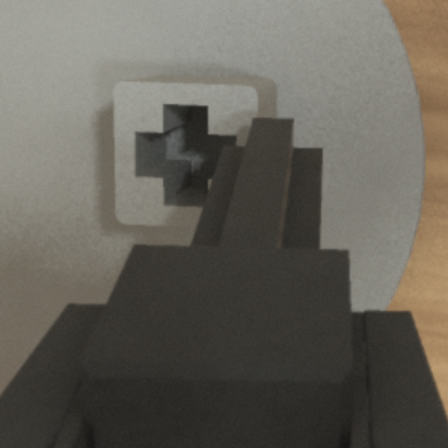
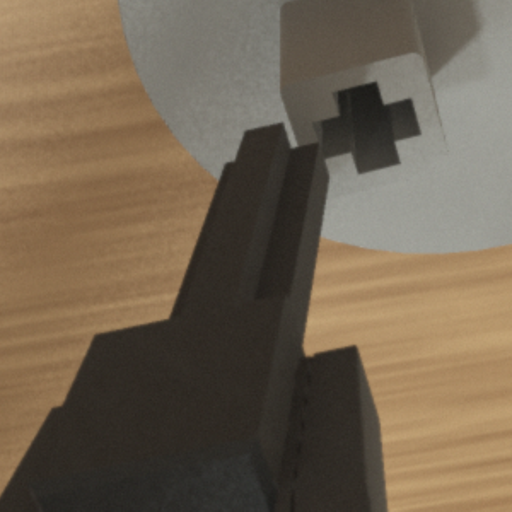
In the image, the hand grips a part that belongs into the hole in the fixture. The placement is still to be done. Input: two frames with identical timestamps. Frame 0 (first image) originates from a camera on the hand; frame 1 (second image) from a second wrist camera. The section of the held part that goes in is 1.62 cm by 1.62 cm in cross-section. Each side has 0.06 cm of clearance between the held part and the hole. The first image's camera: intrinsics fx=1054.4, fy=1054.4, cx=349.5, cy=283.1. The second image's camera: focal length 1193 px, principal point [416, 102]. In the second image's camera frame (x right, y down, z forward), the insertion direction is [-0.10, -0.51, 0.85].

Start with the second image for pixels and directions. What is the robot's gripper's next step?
Swing the part's tail end 6° right and 10° away from the camera, pivoting on its tip. Move the part 15.4 mm right and 3.1 mm towards the camera. Then slide it straight in.
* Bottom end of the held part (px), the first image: [273, 166]
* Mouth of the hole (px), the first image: [185, 156]
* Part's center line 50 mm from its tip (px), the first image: [251, 292]
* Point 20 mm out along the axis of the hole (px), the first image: [160, 170]
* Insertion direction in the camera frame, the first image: [0.04, -0.23, 0.97]
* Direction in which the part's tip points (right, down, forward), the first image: [-0.01, -0.41, 0.91]
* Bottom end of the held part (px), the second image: [277, 170]
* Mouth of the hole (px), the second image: [367, 128]
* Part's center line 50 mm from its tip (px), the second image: [235, 334]
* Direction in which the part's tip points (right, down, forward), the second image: [0.00, -0.36, 0.93]
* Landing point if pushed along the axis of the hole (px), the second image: [277, 149]
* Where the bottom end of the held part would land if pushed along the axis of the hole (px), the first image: [277, 161]
